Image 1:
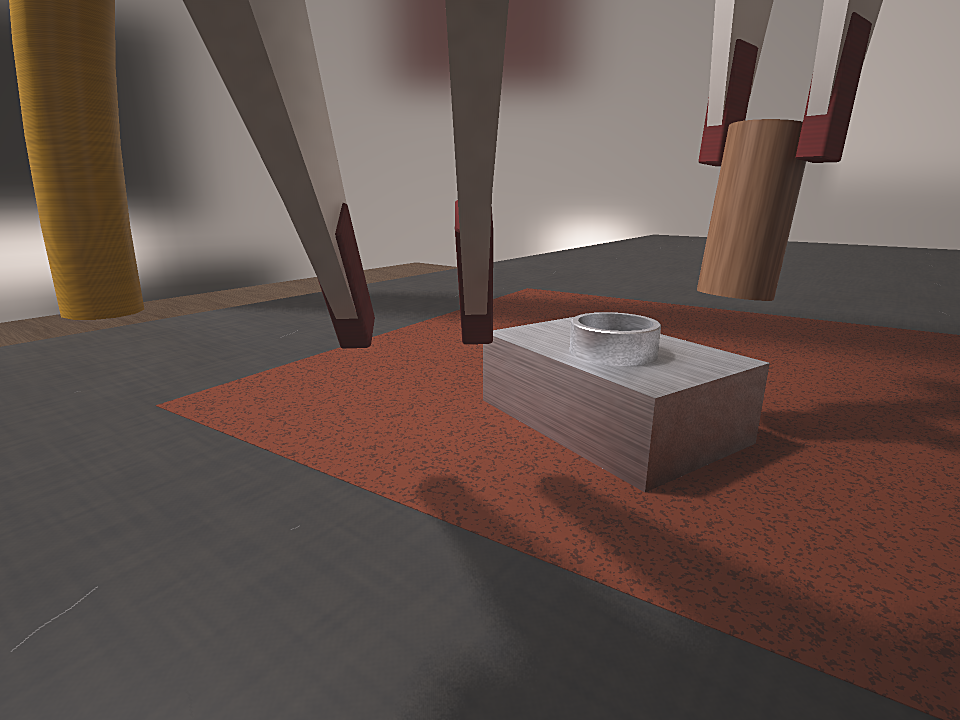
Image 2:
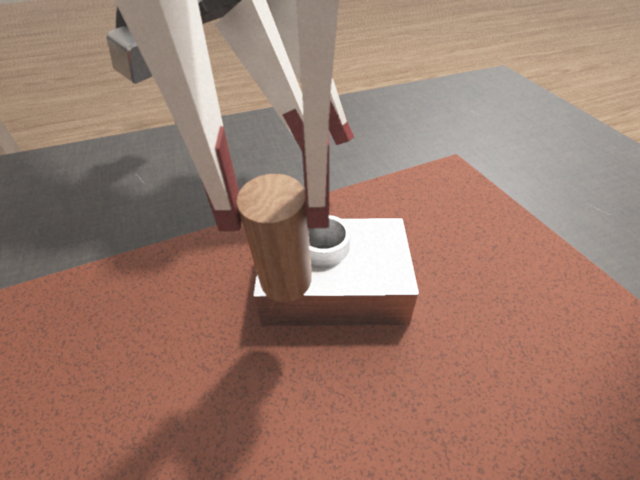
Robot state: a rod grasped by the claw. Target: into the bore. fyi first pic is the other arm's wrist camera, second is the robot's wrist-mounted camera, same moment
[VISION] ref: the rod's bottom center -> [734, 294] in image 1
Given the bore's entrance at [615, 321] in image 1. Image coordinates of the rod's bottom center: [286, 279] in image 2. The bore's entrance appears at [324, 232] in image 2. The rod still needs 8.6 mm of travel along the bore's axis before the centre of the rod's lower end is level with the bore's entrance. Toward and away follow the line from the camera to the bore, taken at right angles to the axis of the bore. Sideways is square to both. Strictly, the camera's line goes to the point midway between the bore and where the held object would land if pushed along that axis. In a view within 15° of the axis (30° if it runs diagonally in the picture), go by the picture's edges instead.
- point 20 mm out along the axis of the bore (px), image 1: [619, 265]
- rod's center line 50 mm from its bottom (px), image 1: [765, 149]
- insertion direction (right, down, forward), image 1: [0.00, 0.95, 0.30]
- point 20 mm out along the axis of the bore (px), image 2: [323, 206]
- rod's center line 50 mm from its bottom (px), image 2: [273, 209]
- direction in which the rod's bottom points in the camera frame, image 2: [0.03, 0.62, 0.78]
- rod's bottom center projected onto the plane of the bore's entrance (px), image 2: [287, 289]
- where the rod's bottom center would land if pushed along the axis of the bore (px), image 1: [730, 317]

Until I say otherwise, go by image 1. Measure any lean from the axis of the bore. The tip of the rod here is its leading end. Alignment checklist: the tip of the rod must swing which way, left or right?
right

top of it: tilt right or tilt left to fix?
left

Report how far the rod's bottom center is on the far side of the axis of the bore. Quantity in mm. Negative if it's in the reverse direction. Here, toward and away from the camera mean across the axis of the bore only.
22

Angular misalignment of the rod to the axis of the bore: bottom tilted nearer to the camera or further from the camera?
nearer

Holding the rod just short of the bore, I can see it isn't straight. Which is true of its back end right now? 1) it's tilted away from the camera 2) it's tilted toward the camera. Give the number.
1

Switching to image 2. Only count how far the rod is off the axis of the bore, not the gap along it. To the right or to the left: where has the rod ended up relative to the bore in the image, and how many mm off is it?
To the left, 22 mm

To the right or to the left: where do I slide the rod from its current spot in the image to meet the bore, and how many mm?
To the right, 22 mm
